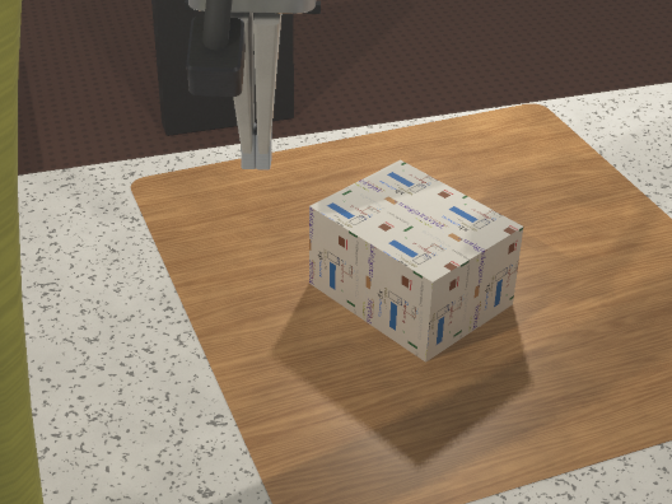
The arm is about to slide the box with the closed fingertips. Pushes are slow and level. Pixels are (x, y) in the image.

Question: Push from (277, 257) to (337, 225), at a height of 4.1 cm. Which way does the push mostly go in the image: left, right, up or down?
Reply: right

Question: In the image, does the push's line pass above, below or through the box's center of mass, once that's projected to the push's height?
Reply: Above it

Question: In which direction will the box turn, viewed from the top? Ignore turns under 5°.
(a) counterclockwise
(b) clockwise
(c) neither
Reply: b
